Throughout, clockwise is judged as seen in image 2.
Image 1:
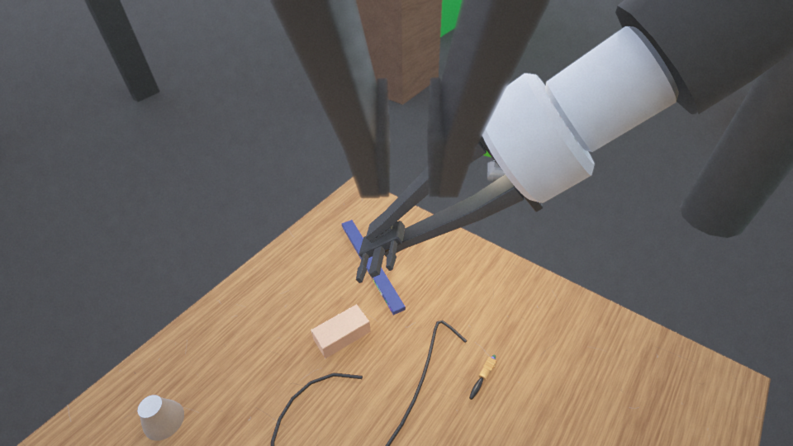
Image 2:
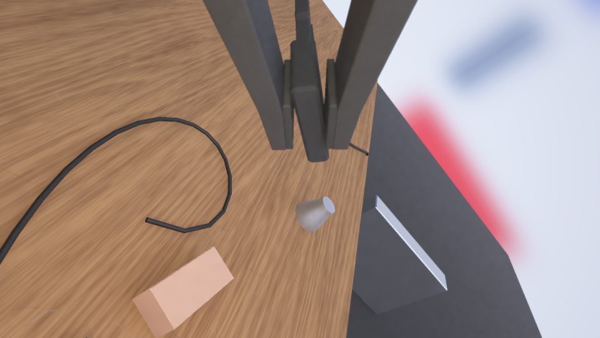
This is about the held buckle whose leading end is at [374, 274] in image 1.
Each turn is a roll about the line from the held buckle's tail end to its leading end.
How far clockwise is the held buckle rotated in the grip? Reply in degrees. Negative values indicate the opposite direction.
-8
